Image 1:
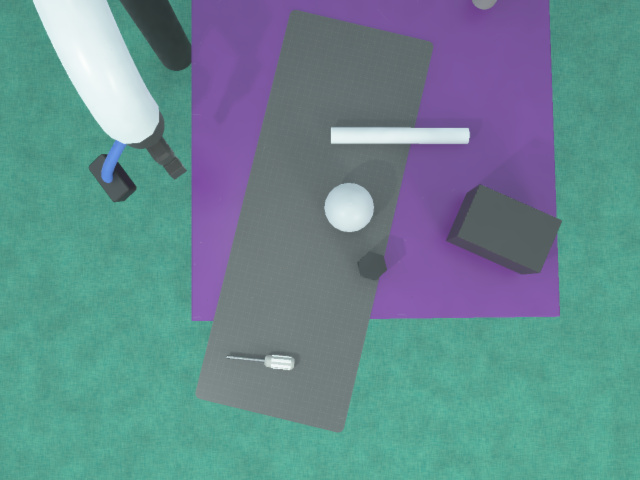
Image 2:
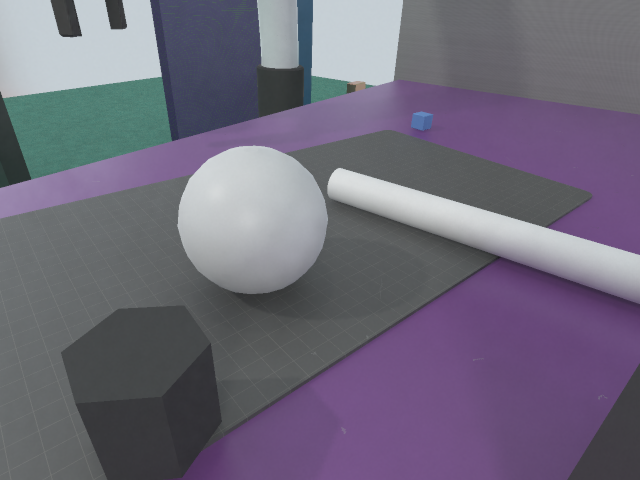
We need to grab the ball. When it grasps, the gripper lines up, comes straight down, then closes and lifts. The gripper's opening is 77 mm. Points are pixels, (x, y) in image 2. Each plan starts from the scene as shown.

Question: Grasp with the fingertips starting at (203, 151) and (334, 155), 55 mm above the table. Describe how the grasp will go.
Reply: The fingers miss it, and close on air.

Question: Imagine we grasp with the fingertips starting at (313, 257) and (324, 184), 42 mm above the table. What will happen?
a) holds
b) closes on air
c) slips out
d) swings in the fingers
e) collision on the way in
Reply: c
